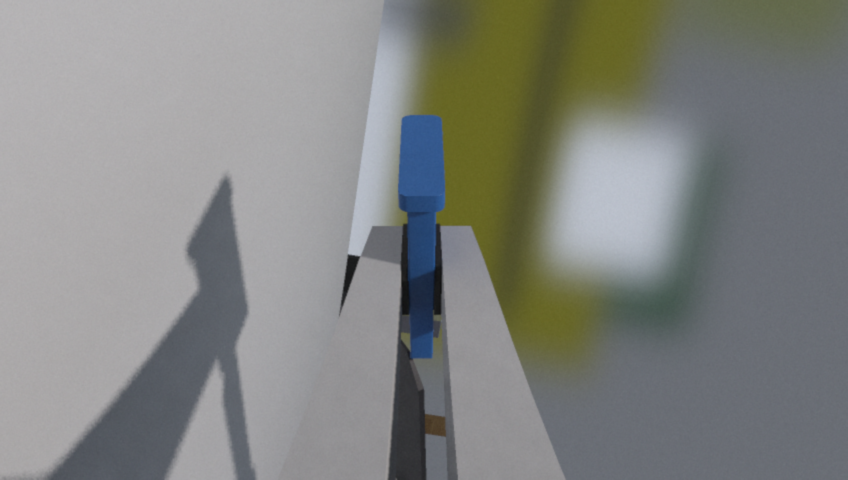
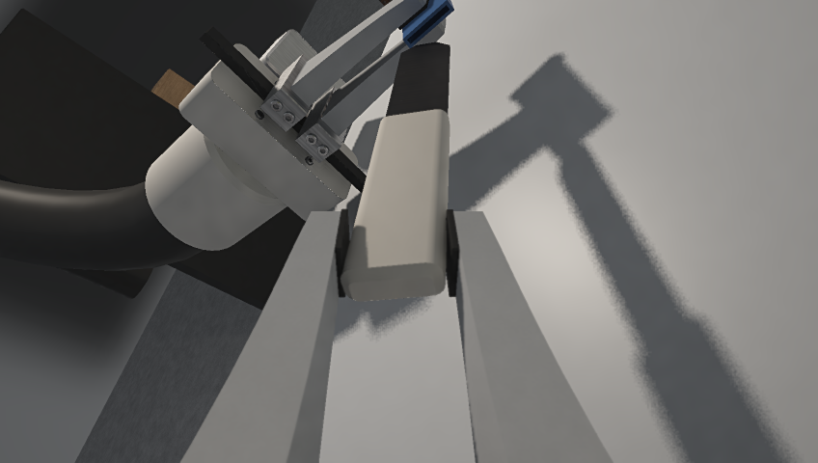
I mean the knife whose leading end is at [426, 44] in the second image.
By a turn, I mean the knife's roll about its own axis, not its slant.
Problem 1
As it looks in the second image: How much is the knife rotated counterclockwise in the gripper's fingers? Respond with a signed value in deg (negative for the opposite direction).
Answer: +11
